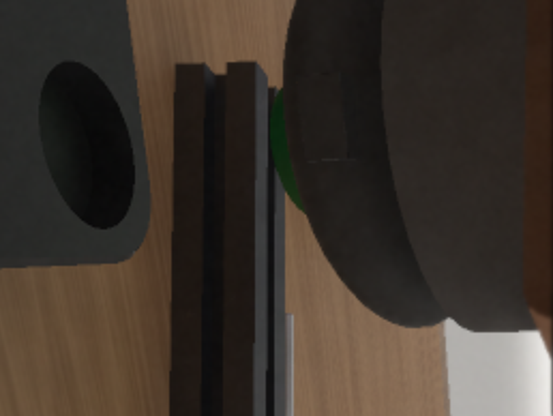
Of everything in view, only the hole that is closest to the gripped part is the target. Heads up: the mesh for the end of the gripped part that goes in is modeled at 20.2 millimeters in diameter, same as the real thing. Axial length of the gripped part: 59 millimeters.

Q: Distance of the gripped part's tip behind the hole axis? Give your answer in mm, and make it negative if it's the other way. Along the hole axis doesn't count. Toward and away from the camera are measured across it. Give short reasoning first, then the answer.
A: Tip at (309, 150), hole at (91, 147)
Gap along the axis ≈ 31.1 mm
Pushed straight in, it lands at (97, 156)
Its miss has a component of 4.0 px away from the viewer
Scale that way ≈ 3.82 px/mm
Offset = 4.0 / 3.82 = 1.0 mm
So: +1.0
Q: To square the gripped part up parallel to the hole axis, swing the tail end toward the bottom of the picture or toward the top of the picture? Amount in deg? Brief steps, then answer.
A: Tip at (309, 150)
30 mm back along its center line: (505, 134)
If it were straight, that would be at (515, 144)
The difference has a component of 10.6 px toward the top of the picture
At about 7.53 px/mm, that's 10.6 / 7.53 = 1.4 mm
Its tail end leans asin(1.4 / 30) = 3° that way, so its tip points toward the bottom of the picture
So: Down, 3°
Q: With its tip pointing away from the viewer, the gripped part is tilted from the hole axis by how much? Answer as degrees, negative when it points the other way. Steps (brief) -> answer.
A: If it were straight, the gripped part would be seen about 73° from end-on
It's seen about 59° from end-on
Its tail end leans 73 - 59 = 14° toward the viewer, so its tip points away from the viewer
So: +14
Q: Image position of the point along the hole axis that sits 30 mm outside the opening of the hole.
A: (298, 141)
